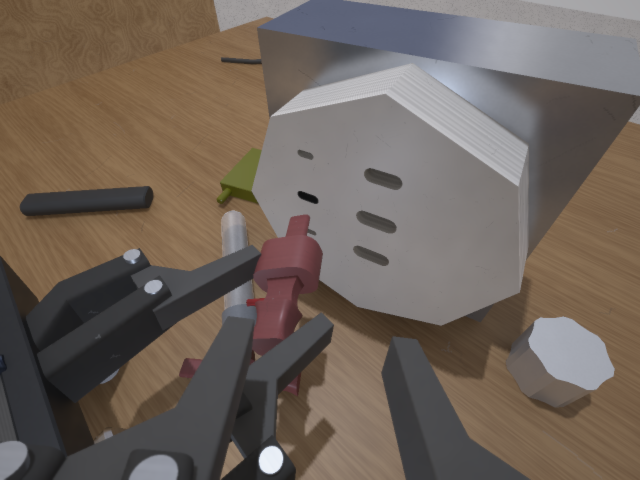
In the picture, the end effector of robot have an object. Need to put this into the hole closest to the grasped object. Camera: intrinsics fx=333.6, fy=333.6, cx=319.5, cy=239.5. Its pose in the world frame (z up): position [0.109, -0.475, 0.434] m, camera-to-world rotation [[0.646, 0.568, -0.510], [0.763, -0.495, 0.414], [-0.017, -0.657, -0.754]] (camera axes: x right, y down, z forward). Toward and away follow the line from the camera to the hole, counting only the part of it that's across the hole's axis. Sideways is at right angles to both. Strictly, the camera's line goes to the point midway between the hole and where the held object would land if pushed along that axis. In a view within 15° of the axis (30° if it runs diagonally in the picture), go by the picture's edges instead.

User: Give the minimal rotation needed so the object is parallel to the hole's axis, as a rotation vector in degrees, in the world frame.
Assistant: [0, 0, -22]
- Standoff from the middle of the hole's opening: 9.2 mm
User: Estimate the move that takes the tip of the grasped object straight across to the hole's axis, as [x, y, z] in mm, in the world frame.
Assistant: [-1.9, -0.7, 2.0]
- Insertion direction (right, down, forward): [0.48, -0.67, 0.57]
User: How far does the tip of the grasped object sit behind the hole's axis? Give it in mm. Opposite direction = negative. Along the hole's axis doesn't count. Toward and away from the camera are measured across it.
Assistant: 0.7
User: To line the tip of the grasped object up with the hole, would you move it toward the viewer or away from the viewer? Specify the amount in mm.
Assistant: 0.7 mm toward
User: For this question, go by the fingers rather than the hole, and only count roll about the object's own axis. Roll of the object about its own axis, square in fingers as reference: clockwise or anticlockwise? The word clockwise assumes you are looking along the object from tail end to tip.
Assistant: Anticlockwise
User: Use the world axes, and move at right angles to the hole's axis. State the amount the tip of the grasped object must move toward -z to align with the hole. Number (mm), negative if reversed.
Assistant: -2.0
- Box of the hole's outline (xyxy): [297, 191, 318, 203]
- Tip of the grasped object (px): (300, 217)
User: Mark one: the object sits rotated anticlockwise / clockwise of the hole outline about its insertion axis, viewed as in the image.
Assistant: anticlockwise
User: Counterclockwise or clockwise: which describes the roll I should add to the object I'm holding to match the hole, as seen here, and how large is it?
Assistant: Clockwise, 18°.
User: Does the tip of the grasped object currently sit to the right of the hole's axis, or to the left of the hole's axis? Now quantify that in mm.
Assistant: 2.7 mm right
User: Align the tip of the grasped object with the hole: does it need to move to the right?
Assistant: No
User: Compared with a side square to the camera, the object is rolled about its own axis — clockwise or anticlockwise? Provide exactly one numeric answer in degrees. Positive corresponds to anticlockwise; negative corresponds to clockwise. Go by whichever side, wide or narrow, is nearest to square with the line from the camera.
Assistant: 31
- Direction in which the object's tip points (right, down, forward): [0.12, -0.75, 0.65]
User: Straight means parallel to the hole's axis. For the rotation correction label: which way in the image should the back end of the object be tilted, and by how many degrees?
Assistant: Left, 19°
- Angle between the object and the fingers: 41°
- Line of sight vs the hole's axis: 51°
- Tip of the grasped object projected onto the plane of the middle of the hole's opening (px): (312, 202)
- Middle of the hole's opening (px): (307, 197)
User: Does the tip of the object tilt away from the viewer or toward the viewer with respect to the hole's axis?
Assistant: Away
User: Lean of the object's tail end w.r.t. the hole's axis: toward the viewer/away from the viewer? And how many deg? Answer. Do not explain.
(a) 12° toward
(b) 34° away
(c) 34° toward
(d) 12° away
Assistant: a
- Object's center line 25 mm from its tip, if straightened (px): (260, 265)
